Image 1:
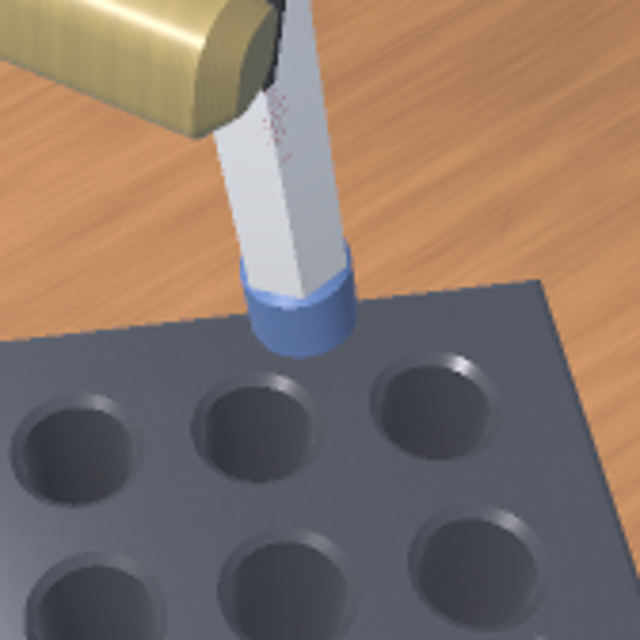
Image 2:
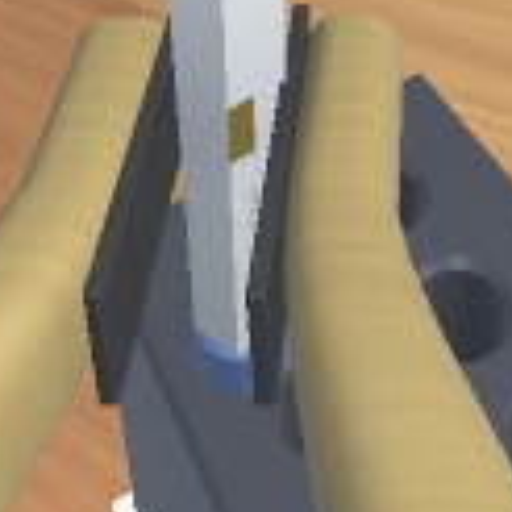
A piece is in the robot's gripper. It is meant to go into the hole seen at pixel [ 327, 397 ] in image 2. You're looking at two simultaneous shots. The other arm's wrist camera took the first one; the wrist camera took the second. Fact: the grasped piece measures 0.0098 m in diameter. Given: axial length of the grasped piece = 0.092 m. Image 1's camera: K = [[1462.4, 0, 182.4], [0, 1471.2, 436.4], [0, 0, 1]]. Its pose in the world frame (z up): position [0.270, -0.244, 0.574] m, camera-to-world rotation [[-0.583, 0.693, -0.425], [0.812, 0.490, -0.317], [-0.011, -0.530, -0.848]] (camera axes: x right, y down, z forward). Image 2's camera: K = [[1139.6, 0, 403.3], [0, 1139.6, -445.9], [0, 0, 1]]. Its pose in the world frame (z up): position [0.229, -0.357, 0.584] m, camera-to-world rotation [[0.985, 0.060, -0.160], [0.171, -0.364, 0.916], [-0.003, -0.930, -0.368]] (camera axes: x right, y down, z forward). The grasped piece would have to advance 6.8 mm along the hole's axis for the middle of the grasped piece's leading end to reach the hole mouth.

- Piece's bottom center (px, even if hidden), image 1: [305, 320]
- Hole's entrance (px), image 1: [257, 427]
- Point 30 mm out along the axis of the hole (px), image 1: [270, 214]
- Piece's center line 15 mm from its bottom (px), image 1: [285, 210]
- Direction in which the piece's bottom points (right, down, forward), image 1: [0.18, 0.54, 0.82]
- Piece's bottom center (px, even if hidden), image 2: [243, 345]
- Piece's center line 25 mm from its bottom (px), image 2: [238, 209]
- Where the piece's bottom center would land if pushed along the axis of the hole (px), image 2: [246, 389]
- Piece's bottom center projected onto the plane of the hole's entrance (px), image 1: [301, 362]
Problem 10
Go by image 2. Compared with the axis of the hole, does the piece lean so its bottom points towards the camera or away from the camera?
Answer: Away
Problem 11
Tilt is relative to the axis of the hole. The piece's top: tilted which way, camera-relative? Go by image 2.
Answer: Toward the camera.
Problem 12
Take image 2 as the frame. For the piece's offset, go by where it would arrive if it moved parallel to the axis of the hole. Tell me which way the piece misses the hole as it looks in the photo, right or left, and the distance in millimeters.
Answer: Left, 8.2 millimeters
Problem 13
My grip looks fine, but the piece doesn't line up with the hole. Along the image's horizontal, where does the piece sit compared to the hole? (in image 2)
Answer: To the left of it.
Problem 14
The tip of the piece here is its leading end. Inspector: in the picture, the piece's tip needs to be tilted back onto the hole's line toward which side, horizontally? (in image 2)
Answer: Right
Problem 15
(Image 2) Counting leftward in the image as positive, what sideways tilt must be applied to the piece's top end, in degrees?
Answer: 2°
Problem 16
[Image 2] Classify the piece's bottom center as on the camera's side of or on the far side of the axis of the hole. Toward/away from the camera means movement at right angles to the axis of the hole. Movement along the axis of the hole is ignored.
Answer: Far side
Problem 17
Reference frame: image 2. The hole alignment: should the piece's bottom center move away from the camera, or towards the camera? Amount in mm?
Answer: 2.1 mm towards
